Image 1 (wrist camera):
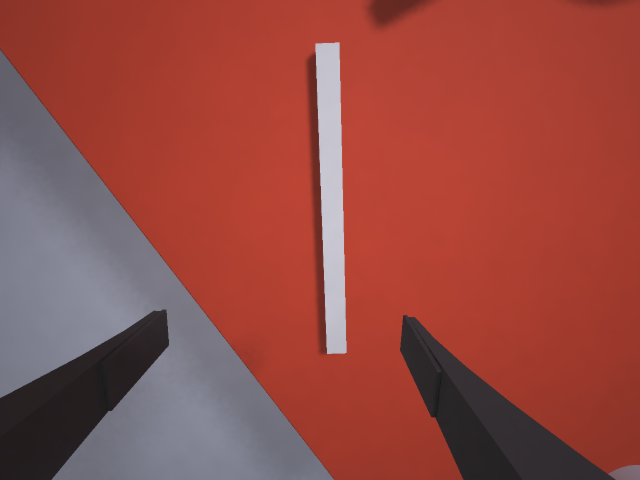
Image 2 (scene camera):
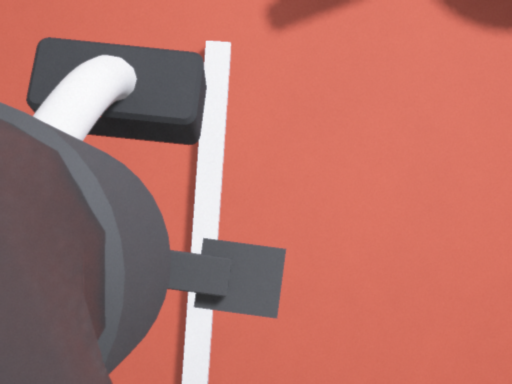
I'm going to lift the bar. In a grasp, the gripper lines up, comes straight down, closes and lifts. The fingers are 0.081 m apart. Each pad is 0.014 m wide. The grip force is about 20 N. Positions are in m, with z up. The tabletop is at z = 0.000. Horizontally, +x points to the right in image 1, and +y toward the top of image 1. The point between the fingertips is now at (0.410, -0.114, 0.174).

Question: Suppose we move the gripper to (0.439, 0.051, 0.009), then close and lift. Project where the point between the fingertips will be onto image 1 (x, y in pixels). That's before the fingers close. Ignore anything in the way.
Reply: (341, 21)

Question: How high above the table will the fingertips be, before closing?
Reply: 0.009 m

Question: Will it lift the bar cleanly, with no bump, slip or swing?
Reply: No.

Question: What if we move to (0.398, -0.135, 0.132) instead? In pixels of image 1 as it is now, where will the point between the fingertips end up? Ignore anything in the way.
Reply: (269, 328)

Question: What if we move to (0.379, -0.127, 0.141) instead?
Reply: (225, 321)

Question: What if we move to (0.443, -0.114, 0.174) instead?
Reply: (379, 329)

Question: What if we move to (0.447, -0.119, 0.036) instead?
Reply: (350, 249)
